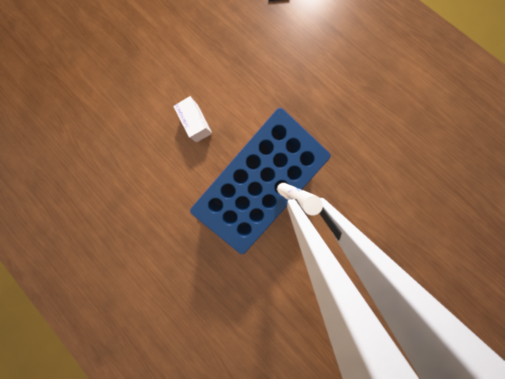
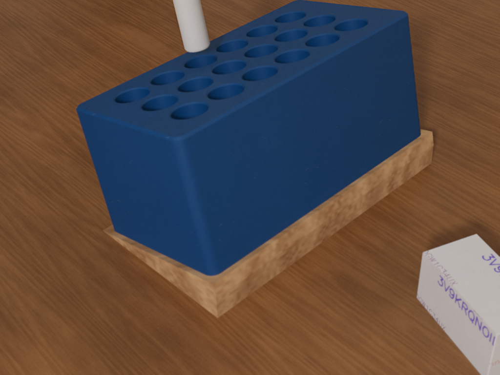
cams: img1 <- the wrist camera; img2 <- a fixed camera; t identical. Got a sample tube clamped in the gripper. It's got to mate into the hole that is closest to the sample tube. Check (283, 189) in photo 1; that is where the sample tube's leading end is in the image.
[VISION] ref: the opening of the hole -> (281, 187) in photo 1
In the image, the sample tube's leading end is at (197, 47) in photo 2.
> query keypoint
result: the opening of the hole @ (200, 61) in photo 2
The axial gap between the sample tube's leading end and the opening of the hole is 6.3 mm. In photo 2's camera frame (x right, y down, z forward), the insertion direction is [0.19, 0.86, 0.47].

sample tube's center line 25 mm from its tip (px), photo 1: (288, 191)
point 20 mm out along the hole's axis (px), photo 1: (285, 189)
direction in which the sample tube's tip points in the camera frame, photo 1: [-0.05, -0.11, 0.99]
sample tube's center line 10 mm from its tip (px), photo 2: (192, 27)
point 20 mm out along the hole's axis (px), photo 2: (190, 20)
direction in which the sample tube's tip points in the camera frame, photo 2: [0.19, 0.86, 0.47]
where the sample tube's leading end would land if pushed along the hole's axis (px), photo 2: (200, 60)
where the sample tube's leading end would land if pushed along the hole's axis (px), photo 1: (281, 188)
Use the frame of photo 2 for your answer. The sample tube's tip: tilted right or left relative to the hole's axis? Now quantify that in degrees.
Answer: 0 degrees
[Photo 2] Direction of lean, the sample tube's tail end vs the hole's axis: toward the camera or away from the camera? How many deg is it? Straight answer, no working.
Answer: 0 degrees
